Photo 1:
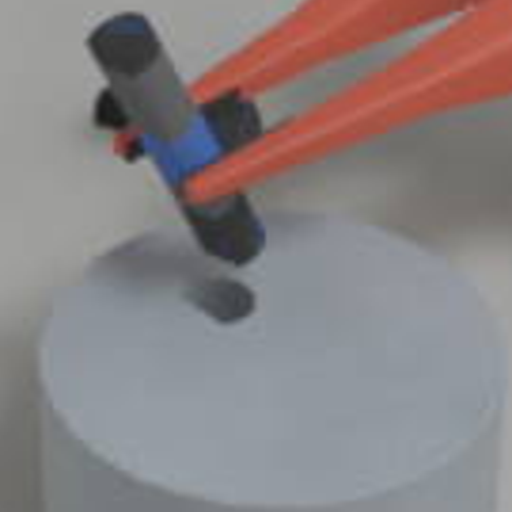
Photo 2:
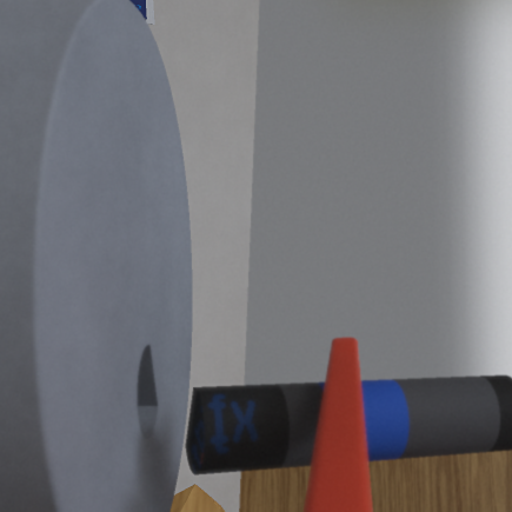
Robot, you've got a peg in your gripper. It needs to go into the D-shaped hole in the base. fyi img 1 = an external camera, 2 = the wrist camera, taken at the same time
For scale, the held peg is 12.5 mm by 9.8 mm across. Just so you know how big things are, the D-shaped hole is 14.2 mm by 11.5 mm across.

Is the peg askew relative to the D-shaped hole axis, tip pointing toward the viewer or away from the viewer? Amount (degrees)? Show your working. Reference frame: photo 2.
If it were straight, the peg would be seen about 80° from end-on
It's seen about 103° from end-on
Its back end leans 103 - 80 = 23° away from the viewer, so its tip points toward the viewer
So: 23° toward
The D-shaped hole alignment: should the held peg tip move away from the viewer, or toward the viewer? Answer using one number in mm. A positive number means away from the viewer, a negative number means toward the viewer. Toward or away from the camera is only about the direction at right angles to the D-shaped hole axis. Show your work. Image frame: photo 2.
Photo 2: tip at [194, 430], D-shaped hole at [148, 391]
Photo 1: tip at [234, 246], D-shaped hole at [218, 301]
Let g be the gap along the axis, d the offset away from photo 2's camera, and s the offset downward in photo 2
s ≈ 5.9 mm
In photo 2 it looks 6.6 mm out along the axis: 0.97 g + 0.23 d = 6.6
In photo 1 it looks 3.0 mm across the axis (right is positive): -0.99 d - 0.16 s = 3.0
Solving: g = 7.7 mm, d = -4.0 mm
So: 4.0
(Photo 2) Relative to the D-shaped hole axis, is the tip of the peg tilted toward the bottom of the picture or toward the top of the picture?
down
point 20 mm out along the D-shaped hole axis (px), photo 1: [218, 212]
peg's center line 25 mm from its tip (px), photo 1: [181, 151]
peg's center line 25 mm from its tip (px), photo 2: [351, 421]
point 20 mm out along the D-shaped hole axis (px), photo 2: [280, 388]
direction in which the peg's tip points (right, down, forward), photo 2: [-0.92, -0.03, -0.40]
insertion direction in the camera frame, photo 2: [-1.00, 0.02, 0.00]
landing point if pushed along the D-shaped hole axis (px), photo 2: [141, 431]
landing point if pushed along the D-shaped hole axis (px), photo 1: [234, 280]
